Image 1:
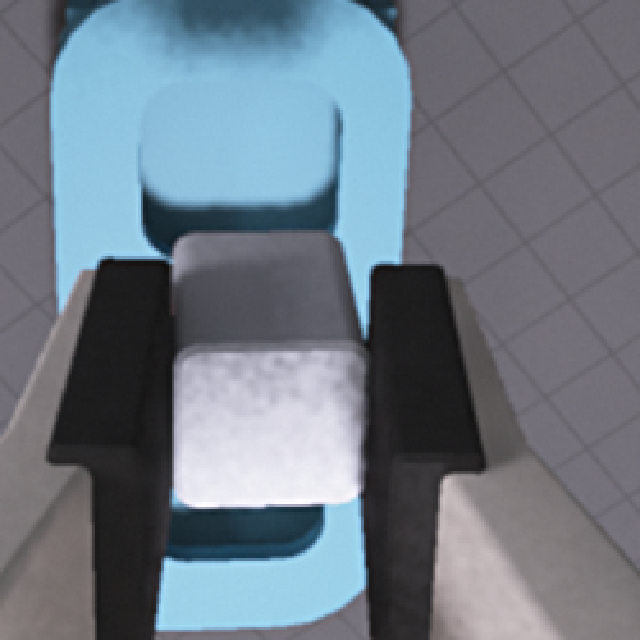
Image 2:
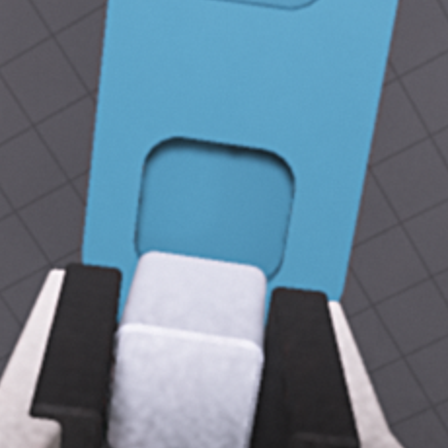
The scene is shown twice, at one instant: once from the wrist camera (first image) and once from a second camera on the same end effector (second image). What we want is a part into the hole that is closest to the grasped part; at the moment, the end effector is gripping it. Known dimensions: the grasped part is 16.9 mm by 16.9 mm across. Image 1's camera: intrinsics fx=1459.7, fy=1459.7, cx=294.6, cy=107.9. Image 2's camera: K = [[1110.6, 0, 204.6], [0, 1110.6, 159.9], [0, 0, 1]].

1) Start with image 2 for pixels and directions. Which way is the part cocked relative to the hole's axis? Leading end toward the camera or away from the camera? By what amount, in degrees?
0°
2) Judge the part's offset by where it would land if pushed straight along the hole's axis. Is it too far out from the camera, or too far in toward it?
Too far out from the camera, 1 mm.
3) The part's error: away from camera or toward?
Away from the camera.
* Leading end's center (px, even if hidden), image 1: (257, 304)
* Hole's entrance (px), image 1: (240, 173)
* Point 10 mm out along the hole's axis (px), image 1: (245, 210)
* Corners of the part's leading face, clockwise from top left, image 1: (179, 235), (338, 233), (332, 369), (179, 372)
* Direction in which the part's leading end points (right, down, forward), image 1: [-0.08, -0.38, 0.92]
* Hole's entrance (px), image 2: (213, 214)
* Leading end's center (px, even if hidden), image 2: (195, 315)
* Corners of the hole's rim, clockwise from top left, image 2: (146, 131), (301, 154), (277, 294), (129, 272)
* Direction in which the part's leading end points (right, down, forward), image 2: [0.07, -0.32, 0.95]
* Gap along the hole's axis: 34 mm
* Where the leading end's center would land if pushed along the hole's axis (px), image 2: (212, 221)
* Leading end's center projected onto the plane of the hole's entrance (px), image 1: (241, 164)
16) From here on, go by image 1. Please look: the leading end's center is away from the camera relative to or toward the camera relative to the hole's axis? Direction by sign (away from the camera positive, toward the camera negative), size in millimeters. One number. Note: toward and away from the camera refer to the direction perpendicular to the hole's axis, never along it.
-1
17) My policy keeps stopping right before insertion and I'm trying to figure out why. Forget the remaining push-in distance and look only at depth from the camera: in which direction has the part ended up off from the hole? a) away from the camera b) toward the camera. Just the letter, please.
b
